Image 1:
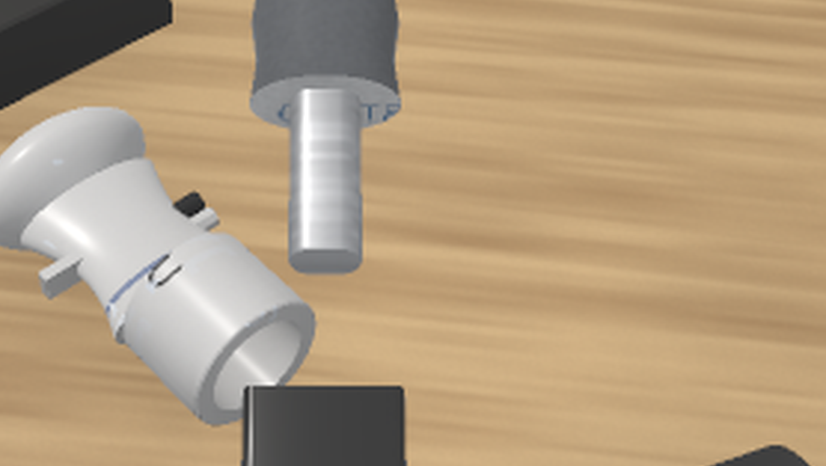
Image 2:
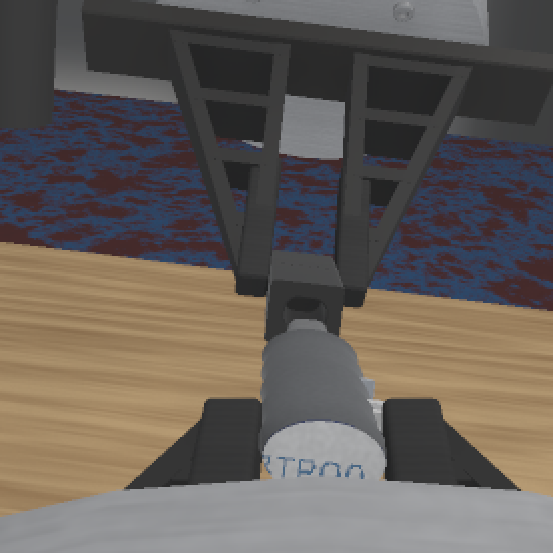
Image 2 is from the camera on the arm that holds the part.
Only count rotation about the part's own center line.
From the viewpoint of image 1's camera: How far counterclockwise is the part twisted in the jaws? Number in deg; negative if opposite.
7
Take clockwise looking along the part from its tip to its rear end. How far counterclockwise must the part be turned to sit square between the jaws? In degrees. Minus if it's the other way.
-7
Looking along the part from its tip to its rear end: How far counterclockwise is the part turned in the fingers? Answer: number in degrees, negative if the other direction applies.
7
